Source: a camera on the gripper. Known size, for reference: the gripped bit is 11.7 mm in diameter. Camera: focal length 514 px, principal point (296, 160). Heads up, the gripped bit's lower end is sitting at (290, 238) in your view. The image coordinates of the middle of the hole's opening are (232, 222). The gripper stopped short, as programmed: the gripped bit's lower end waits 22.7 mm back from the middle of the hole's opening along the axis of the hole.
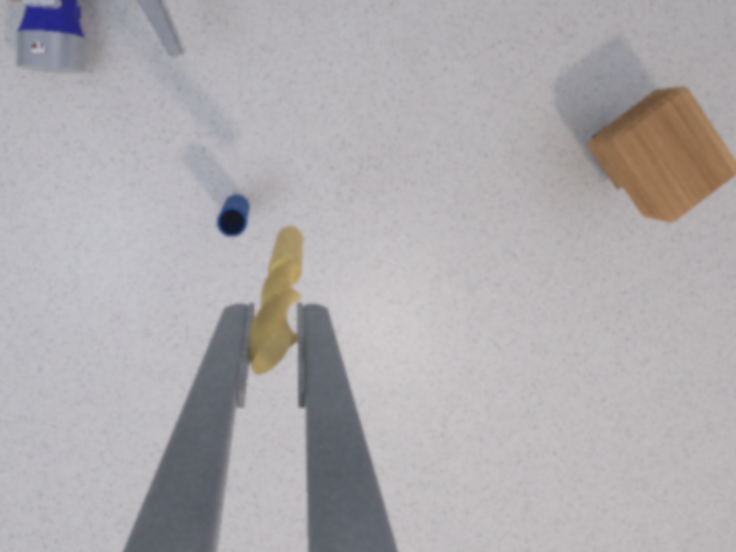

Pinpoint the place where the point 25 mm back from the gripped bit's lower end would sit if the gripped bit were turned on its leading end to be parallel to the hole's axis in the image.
(293, 251)

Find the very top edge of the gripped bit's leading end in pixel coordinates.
(289, 227)

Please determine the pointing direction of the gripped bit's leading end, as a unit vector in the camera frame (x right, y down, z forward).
[0.02, -0.07, 1.00]

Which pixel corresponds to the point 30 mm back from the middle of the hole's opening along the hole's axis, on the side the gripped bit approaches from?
(228, 234)

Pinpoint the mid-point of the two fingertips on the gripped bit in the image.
(276, 310)

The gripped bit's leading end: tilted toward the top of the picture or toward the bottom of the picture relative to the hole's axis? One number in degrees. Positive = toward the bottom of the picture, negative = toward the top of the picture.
-1

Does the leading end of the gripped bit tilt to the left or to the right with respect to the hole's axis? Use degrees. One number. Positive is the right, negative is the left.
5

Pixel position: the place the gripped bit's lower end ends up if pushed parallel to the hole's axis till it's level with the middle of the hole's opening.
(287, 228)

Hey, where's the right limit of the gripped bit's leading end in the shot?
(300, 238)

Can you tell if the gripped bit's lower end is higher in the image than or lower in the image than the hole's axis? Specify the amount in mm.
3.6 mm lower

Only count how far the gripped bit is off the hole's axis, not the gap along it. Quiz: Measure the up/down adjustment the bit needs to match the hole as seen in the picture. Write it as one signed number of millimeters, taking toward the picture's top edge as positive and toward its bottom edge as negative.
+3.6 mm

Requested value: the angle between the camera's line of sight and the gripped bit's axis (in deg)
13
